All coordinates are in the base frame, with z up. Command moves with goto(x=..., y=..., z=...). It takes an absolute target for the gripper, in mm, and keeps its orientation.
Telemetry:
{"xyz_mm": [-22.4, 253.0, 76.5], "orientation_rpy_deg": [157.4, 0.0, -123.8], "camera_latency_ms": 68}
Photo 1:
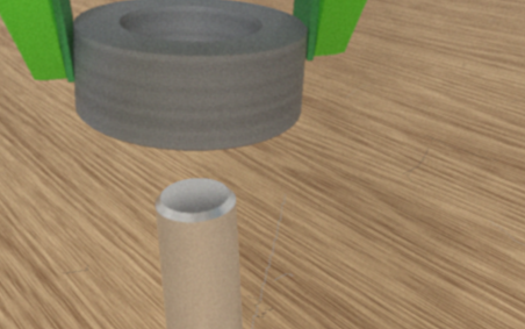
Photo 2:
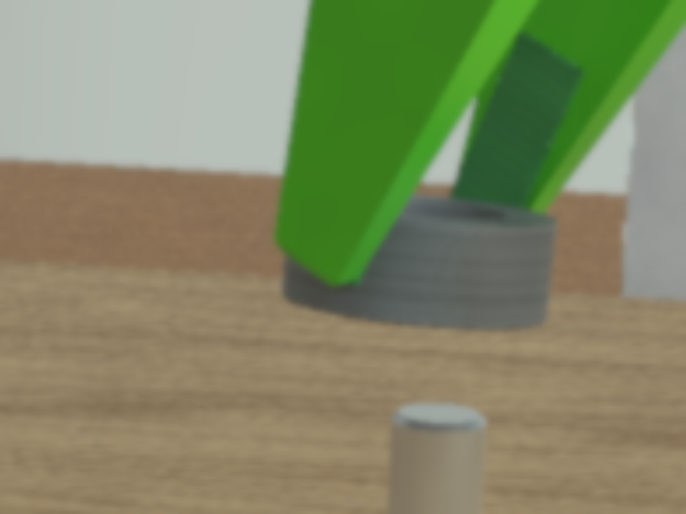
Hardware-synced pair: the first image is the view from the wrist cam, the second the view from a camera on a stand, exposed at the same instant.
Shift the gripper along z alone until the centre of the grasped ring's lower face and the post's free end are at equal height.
goto(x=-22.4, y=253.0, z=66.2)

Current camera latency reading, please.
68 ms
